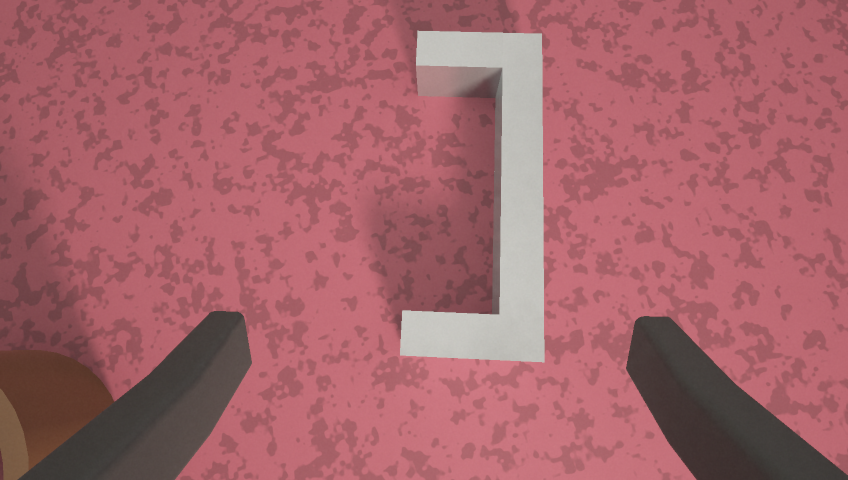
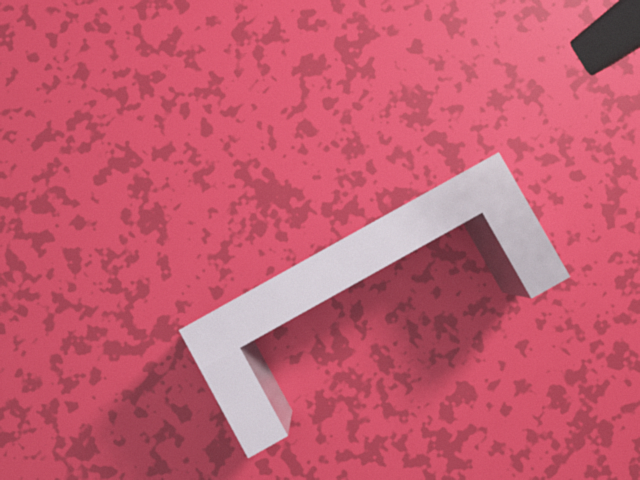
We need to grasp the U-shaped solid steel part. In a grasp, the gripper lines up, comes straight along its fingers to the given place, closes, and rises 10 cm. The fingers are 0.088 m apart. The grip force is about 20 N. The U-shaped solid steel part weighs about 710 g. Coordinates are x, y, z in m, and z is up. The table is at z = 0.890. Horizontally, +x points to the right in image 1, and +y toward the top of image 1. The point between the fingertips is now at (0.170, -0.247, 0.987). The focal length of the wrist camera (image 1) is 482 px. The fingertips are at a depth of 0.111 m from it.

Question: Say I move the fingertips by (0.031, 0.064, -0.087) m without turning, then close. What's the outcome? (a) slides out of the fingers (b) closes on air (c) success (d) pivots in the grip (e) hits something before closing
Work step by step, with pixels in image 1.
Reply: Open fingertips: (405, 191) and (610, 192)
Their height above the table: 0.010 m
Way in: clear.
The fingers overlap it by 0.024 m from their tips.
Width at the pads: 0.016 m
Once gripped, the pads press on it head-on.
Weight: about 710 g
Center of mass: (494, 193)
The pads can hold that.
Answer: c
